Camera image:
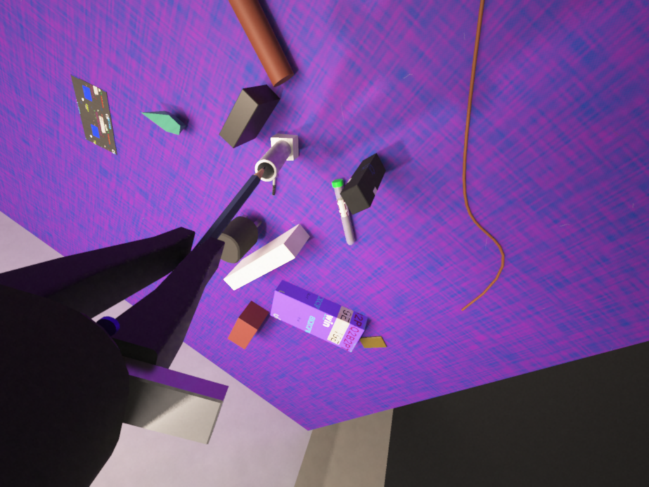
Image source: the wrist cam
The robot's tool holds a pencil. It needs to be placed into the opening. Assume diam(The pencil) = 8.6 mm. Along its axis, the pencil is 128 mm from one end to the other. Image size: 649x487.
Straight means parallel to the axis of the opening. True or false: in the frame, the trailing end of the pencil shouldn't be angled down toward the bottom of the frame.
True
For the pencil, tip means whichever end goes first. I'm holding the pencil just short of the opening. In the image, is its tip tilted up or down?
Up
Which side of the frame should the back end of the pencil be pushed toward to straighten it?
Right
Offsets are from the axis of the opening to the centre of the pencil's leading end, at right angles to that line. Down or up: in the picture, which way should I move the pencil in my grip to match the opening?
down
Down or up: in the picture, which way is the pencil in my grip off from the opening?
up
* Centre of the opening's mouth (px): (265, 170)
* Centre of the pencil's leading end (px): (265, 167)
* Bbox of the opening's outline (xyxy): [257, 162, 274, 179]
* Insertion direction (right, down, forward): [0.11, -0.57, 0.81]
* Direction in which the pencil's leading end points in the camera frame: [0.34, -0.75, 0.57]
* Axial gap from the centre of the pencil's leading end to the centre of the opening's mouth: 6.3 mm
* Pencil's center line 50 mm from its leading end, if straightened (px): (245, 191)
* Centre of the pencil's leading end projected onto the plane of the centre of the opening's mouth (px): (267, 164)
